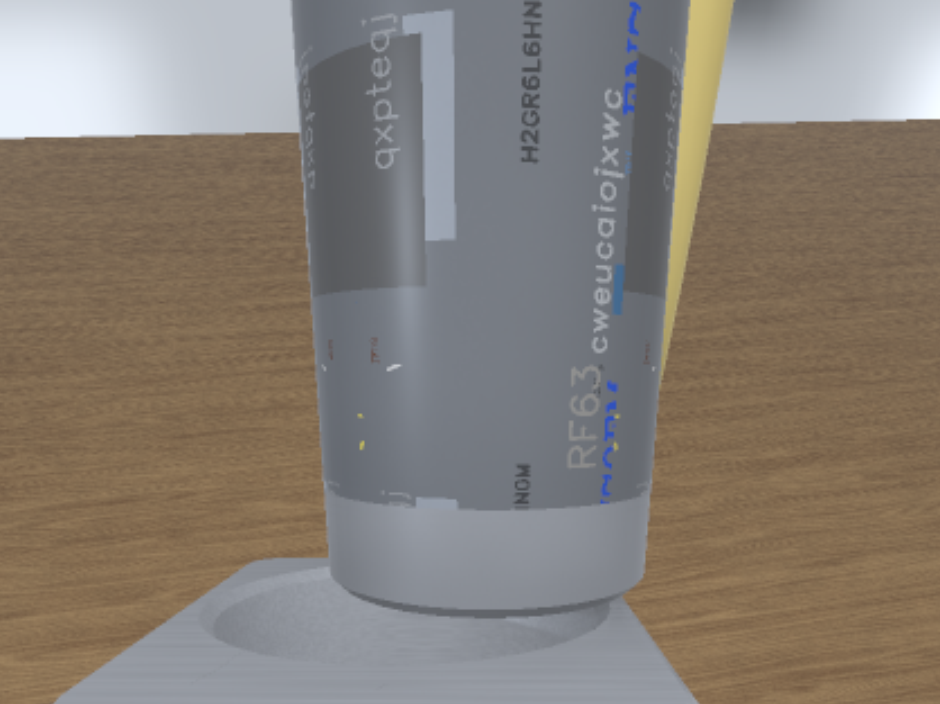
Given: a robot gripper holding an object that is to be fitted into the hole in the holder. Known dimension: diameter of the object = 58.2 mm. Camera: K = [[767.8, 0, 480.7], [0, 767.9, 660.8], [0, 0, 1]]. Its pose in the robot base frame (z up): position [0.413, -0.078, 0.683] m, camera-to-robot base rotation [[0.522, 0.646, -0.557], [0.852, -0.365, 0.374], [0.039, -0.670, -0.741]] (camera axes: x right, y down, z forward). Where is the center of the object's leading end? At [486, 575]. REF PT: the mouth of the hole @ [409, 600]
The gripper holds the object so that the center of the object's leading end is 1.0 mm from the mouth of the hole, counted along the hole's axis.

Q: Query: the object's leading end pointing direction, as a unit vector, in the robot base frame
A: [0.41, -0.21, -0.89]
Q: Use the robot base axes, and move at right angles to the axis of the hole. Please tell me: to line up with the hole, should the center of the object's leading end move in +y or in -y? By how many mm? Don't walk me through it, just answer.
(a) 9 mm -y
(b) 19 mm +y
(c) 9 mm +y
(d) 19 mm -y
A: d
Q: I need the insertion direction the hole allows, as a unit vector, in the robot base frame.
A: [0.43, -0.23, -0.87]
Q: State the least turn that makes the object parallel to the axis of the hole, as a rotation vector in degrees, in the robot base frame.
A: [-1, -2, 0]
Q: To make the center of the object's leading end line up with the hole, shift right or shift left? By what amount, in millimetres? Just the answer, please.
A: left, 14 mm
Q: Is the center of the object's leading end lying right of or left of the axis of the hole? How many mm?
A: right, 14 mm
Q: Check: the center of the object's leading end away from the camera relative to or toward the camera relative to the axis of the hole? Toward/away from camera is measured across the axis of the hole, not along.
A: away
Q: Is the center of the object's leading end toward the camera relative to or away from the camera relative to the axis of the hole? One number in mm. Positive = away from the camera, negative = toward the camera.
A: 15
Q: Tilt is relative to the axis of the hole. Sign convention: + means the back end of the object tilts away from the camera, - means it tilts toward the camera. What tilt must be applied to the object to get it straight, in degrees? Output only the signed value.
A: +2
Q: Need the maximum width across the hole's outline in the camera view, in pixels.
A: 386 px
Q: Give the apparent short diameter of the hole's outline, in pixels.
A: 97 px
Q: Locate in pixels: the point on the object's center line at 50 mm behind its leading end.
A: [488, 282]
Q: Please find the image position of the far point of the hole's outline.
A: [416, 563]
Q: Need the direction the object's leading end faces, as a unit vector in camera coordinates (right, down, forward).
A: [0.00, 0.94, 0.35]
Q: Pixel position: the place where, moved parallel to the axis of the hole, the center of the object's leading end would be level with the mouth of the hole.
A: [486, 580]
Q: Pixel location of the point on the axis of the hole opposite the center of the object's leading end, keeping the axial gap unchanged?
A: [408, 594]
